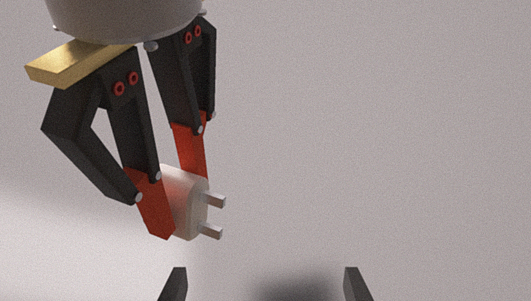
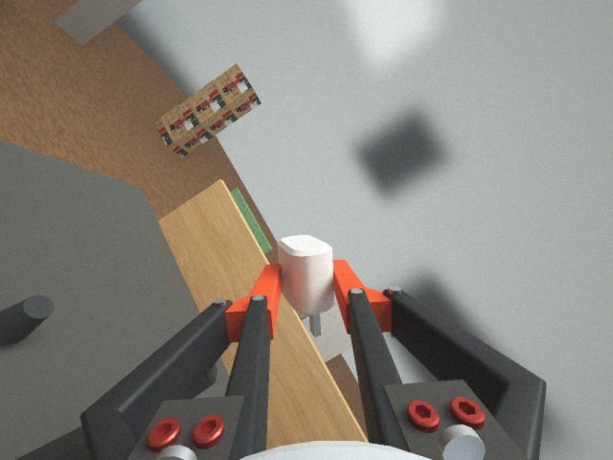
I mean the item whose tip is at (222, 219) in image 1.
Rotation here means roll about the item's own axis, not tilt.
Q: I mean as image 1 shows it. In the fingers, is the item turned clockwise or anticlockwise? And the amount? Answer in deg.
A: Clockwise, 20 deg
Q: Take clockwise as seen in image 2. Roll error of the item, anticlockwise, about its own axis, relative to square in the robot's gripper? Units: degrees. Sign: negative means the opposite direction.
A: 20
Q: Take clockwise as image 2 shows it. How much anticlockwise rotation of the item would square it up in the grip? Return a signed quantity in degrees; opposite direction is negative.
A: -20
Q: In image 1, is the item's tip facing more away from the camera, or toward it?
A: Toward
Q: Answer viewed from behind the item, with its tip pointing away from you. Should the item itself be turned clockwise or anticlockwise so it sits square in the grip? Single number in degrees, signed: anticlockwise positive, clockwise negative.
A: -20
